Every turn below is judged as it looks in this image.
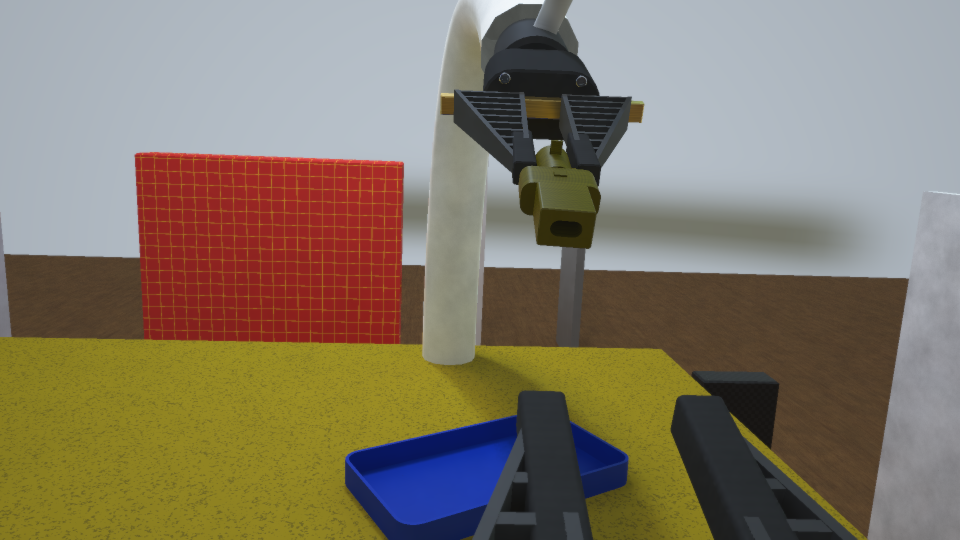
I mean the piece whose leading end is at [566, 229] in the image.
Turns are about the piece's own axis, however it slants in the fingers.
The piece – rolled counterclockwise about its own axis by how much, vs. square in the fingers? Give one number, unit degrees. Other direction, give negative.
-2.2
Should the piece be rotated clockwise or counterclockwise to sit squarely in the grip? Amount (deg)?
Counterclockwise, 2.2°
